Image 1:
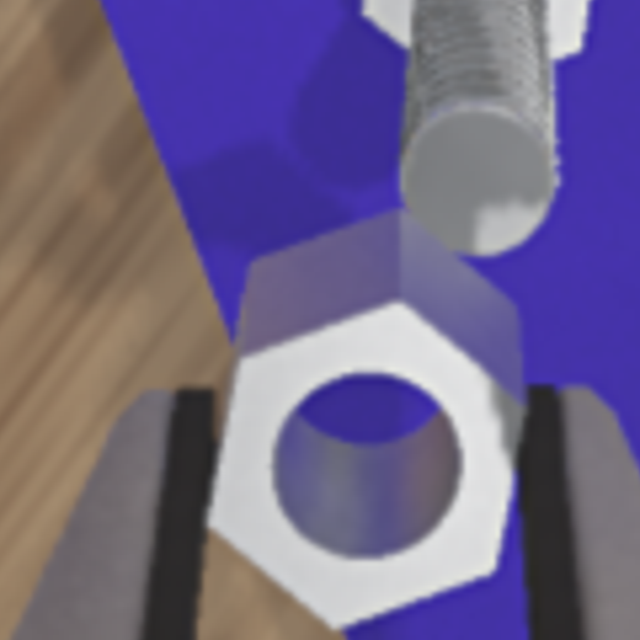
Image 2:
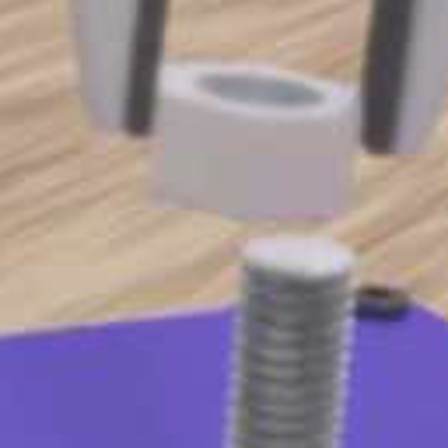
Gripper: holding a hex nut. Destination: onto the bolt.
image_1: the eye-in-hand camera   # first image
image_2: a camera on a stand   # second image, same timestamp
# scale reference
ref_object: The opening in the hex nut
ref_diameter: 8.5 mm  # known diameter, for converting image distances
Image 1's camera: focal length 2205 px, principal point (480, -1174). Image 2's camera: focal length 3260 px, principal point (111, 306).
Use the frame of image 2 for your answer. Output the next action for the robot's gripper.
Swing the hex nut's rear end 2.8 deg left, pivoting on its leading end. Move the hex nut 3.8 mm right and 5.9 mm farther from the camera. Then push it straight on.

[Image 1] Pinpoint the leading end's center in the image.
(369, 356)

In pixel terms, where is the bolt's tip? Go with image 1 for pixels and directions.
(477, 182)

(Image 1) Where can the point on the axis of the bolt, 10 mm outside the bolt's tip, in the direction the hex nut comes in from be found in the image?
(473, 322)

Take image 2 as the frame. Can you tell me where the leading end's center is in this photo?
(246, 192)

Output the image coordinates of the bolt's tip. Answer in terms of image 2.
(299, 252)

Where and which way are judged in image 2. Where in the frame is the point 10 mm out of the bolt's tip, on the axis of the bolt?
(312, 106)

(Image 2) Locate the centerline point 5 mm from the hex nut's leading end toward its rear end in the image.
(256, 117)

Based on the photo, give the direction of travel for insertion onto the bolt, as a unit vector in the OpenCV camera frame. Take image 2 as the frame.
[-0.07, 0.95, 0.31]

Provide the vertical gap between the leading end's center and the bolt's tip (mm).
5.4

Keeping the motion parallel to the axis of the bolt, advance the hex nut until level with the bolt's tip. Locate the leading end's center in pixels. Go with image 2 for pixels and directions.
(239, 273)

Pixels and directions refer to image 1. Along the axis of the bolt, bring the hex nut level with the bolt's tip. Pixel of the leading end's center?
(376, 278)
